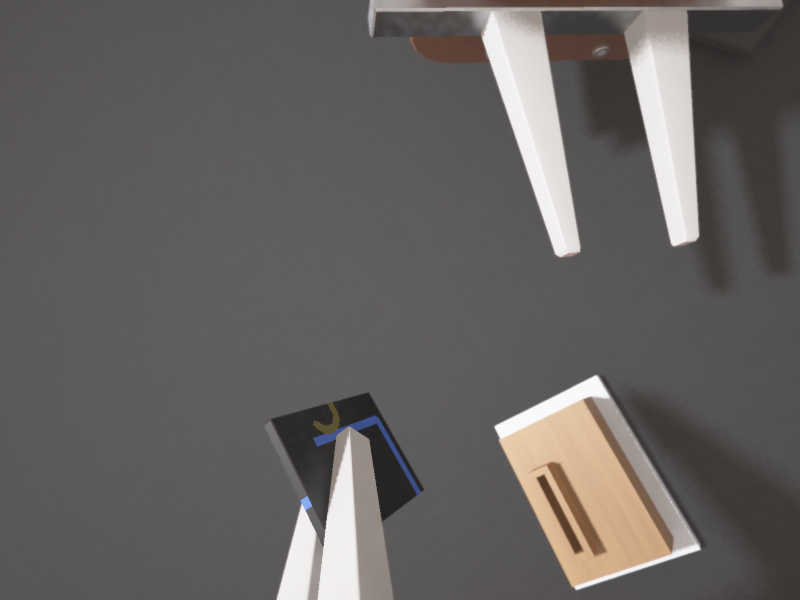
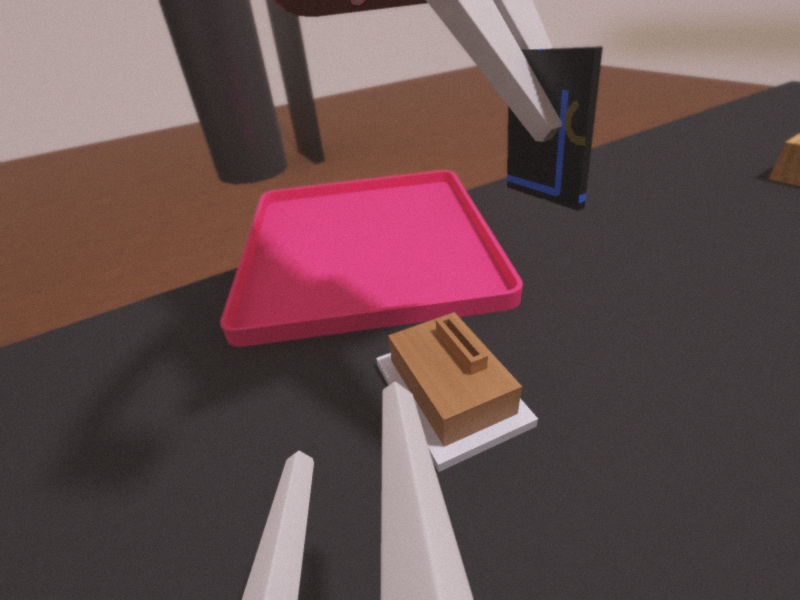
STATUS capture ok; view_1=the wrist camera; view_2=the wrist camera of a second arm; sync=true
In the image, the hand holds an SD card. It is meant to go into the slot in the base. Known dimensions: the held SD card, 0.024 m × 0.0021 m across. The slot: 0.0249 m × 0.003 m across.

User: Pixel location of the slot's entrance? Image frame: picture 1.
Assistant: (559, 513)

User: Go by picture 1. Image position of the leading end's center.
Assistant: (392, 441)

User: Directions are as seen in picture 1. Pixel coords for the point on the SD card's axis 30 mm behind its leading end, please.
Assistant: (306, 483)

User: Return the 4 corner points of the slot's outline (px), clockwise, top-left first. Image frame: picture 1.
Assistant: (536, 477), (544, 474), (583, 551), (575, 554)

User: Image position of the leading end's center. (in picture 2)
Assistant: (542, 197)

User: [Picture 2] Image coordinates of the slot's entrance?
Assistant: (460, 336)

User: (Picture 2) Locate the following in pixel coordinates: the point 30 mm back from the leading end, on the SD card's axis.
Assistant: (550, 59)

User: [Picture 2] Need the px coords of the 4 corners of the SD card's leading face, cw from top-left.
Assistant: (506, 187), (512, 186), (584, 208), (577, 211)

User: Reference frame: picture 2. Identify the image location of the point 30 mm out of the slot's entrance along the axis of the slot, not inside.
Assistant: (461, 276)

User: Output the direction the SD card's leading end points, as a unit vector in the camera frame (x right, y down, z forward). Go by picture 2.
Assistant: [0.12, 0.84, 0.53]

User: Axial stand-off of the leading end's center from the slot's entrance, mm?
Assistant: 74 mm

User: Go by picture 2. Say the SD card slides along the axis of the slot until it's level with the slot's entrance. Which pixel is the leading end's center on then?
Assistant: (515, 396)

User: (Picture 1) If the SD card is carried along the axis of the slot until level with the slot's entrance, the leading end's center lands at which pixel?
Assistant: (503, 411)

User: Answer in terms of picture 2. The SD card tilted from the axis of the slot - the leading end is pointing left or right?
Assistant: Right

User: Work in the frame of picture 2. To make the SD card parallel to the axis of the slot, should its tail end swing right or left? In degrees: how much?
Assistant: Right, 3.4 deg

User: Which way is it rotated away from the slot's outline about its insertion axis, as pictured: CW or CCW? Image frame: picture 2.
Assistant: CCW

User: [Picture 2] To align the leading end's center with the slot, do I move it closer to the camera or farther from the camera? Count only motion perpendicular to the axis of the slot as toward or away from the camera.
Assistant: Farther

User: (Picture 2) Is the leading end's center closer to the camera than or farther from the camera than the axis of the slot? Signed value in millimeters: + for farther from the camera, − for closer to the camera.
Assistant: -29

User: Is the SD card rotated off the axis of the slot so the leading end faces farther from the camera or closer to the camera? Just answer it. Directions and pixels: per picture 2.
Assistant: Closer

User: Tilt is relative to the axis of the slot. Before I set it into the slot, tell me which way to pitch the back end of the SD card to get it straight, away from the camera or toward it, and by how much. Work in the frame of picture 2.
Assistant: Toward the camera by 4.5°
